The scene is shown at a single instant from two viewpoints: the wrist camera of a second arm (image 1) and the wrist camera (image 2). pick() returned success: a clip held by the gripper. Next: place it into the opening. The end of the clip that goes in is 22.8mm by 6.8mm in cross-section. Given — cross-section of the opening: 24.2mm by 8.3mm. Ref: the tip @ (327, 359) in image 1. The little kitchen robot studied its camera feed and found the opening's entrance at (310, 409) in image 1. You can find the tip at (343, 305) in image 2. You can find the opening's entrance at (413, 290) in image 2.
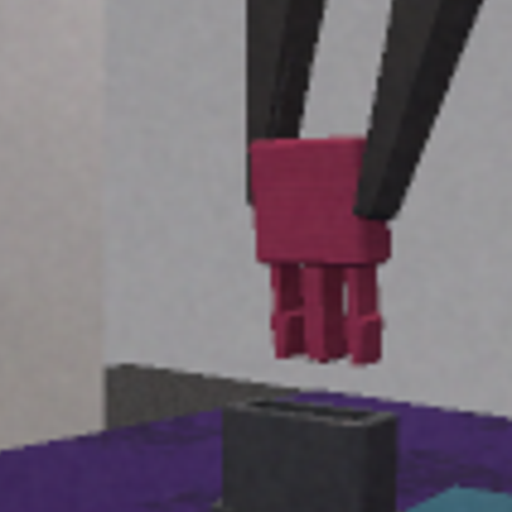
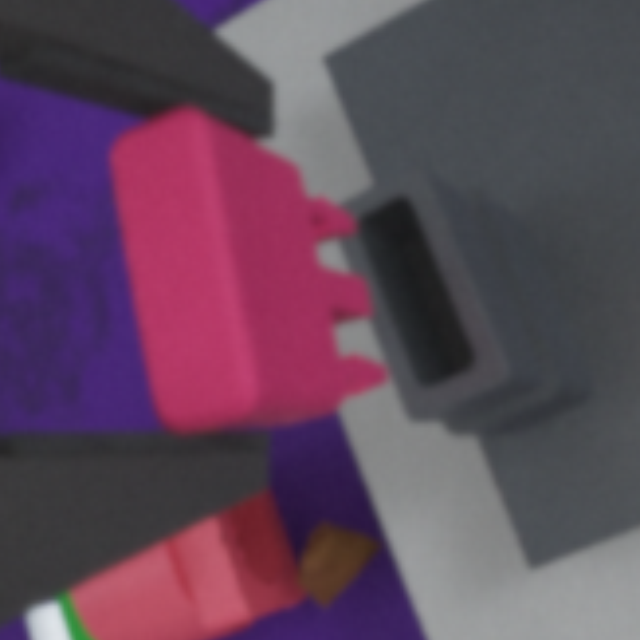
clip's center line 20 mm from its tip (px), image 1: (322, 253)
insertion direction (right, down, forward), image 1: [-0.03, 0.98, 0.17]
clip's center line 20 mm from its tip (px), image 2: (276, 289)
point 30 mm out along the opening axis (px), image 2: (306, 253)
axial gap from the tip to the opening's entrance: 9 mm
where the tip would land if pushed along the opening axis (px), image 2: (372, 312)
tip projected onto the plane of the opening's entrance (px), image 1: (326, 405)

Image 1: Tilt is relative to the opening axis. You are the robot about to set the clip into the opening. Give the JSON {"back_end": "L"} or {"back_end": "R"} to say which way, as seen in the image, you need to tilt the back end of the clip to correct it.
{"back_end": "R"}

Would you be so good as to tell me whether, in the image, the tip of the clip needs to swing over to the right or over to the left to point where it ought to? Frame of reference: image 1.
It needs to swing 4° over to the left.

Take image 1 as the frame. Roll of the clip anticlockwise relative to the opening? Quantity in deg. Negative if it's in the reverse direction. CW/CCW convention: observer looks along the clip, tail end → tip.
-11

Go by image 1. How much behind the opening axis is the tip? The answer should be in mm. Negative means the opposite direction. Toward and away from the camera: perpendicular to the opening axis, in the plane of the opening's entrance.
5

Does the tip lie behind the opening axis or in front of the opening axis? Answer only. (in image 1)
behind

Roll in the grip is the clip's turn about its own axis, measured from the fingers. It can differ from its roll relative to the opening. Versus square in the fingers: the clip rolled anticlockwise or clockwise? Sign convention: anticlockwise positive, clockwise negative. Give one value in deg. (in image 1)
13
